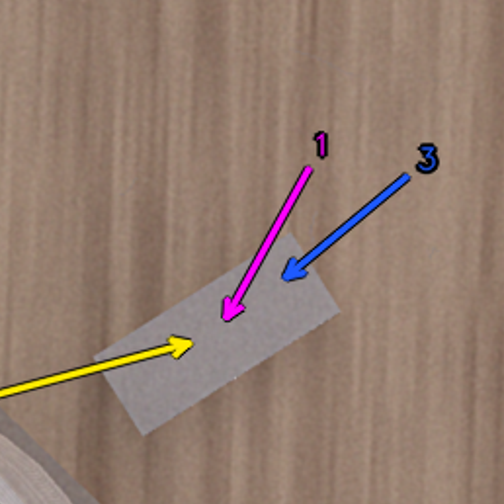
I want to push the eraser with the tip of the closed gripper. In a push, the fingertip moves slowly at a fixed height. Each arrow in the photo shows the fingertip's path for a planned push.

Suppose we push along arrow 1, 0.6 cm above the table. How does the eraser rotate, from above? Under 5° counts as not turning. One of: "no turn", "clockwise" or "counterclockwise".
clockwise
